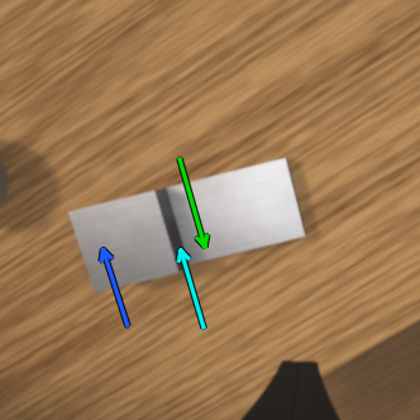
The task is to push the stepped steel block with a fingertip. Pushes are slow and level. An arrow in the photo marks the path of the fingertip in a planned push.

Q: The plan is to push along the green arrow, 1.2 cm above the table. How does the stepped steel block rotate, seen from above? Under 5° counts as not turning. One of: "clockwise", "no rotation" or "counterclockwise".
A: clockwise
